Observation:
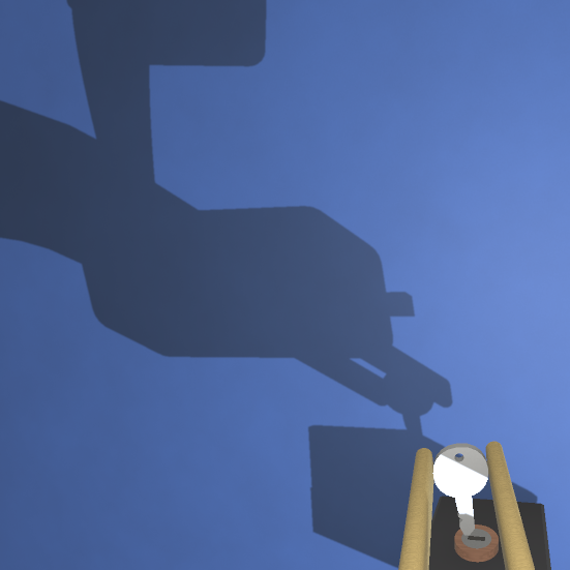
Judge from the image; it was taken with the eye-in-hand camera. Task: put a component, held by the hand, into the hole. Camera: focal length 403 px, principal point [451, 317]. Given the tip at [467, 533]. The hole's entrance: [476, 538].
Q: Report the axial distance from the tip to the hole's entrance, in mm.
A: 2
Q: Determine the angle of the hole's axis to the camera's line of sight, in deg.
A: 55
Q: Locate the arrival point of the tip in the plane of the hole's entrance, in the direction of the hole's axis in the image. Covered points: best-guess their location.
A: [467, 537]
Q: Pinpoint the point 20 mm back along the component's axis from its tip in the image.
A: [463, 493]
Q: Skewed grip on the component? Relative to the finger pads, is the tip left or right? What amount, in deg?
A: 0 degrees
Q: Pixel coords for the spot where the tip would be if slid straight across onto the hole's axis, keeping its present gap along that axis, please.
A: [476, 533]
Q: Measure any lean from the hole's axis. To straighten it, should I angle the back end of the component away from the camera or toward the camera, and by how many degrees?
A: Away from the camera, 4 degrees
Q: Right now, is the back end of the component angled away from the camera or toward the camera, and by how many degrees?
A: Toward the camera, 4 degrees
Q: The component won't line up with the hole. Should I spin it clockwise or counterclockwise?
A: Spin it 9° clockwise.
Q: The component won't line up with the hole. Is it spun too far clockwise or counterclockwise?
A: It's spun 9° too far counterclockwise.
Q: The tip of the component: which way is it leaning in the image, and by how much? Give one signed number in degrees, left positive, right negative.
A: -5°
